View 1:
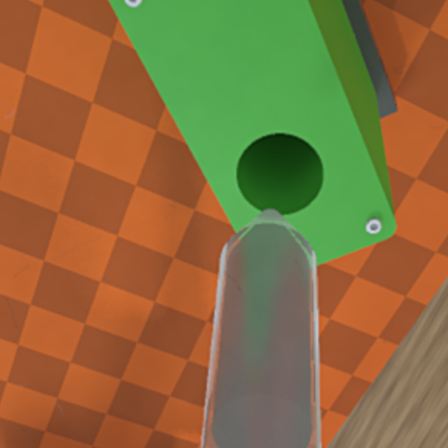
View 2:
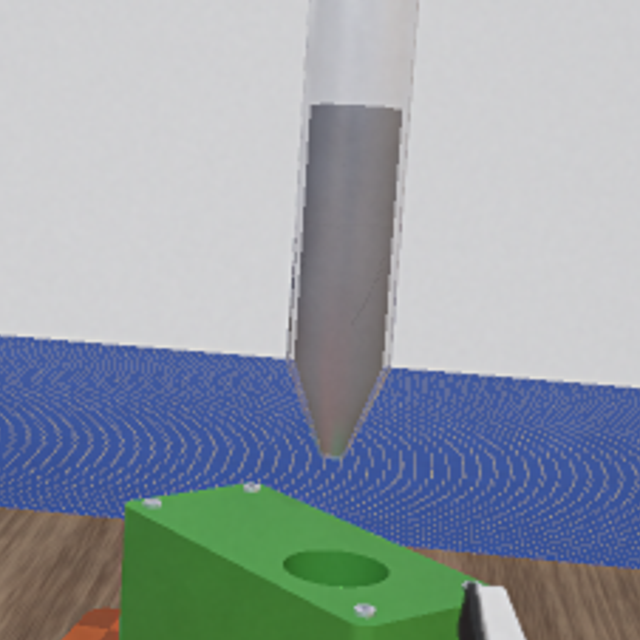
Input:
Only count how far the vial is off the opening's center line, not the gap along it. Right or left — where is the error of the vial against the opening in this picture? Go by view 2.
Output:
Left

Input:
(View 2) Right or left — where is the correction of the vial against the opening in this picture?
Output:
Right

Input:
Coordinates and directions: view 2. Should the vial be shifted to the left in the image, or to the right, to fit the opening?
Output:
It should be shifted to the right.

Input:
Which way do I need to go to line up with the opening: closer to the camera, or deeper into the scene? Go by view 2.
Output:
Closer to the camera.
